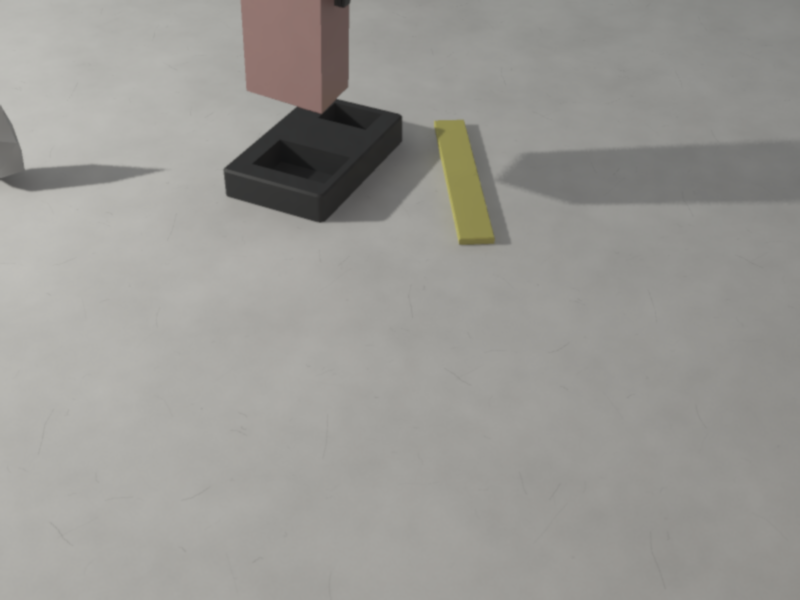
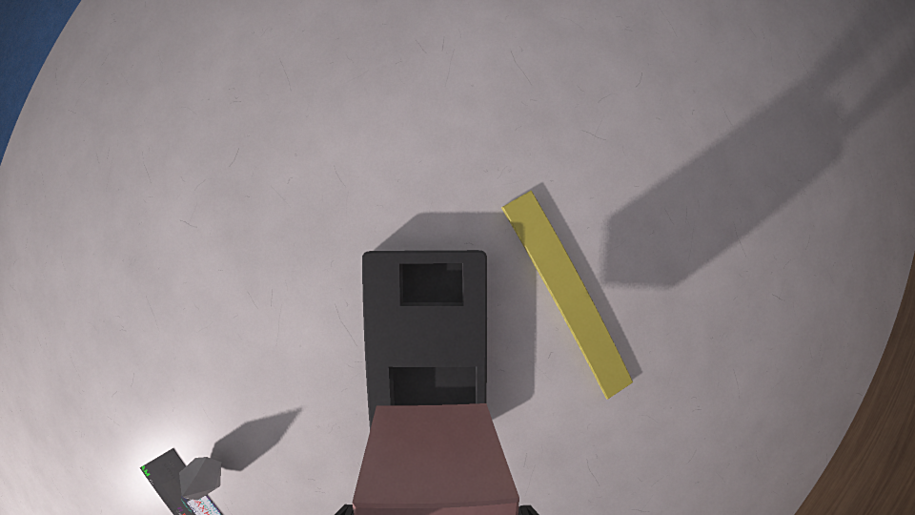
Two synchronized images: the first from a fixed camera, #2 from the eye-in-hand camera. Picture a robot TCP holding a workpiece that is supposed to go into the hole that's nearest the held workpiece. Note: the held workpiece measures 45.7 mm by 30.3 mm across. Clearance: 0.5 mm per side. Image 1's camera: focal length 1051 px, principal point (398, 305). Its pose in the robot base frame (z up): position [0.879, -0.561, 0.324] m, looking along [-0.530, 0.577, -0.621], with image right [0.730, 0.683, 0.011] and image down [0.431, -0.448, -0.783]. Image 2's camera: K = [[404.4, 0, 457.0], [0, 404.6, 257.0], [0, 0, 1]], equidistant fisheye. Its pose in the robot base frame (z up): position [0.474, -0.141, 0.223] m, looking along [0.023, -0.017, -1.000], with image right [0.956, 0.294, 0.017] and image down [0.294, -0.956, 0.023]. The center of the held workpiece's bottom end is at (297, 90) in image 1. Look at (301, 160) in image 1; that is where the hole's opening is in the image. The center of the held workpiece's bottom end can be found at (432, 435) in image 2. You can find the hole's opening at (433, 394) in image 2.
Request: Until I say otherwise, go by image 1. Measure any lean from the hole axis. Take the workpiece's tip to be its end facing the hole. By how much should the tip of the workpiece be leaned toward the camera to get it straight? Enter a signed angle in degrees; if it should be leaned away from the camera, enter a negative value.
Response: 4°
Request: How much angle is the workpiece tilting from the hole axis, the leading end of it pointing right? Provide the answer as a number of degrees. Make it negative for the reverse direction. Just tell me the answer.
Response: -1
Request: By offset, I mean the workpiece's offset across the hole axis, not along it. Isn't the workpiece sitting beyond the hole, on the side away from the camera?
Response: No
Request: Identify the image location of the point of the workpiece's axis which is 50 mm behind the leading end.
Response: (295, 4)
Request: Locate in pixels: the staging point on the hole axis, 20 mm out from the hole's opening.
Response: (299, 129)
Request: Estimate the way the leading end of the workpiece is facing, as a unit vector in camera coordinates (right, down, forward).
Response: [-0.04, 0.73, 0.68]
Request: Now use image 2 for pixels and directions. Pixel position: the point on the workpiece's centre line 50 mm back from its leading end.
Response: (435, 508)
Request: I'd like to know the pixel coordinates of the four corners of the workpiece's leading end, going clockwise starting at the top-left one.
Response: (379, 406), (483, 404), (482, 459), (383, 462)
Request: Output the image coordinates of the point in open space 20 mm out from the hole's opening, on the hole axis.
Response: (431, 409)
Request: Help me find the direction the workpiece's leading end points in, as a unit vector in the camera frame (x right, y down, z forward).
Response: [-0.08, -0.08, 0.99]
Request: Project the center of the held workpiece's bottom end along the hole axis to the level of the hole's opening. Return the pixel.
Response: (435, 398)
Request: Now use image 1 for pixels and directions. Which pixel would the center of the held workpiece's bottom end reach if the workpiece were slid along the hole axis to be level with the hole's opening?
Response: (301, 162)
